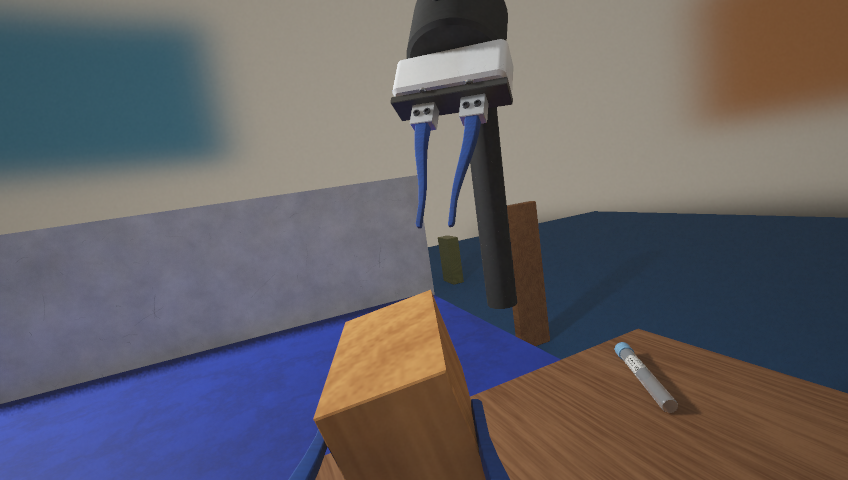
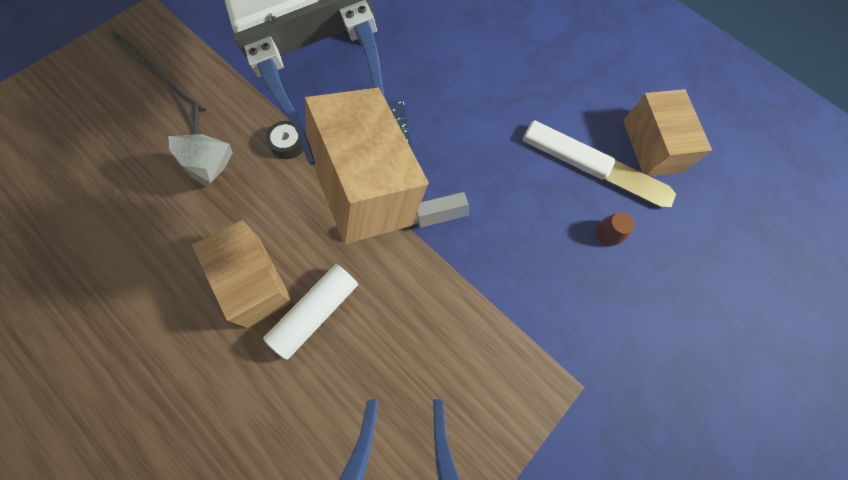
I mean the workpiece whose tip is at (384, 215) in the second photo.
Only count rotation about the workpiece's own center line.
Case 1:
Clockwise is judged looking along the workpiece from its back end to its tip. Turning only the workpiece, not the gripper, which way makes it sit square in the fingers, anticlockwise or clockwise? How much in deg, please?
Clockwise, 21°

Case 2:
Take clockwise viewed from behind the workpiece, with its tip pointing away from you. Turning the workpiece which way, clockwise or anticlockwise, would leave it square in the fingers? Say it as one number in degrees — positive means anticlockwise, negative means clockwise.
-21

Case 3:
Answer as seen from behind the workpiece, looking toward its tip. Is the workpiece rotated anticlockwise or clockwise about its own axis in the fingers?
Anticlockwise

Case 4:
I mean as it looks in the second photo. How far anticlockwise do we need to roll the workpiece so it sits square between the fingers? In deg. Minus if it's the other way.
21
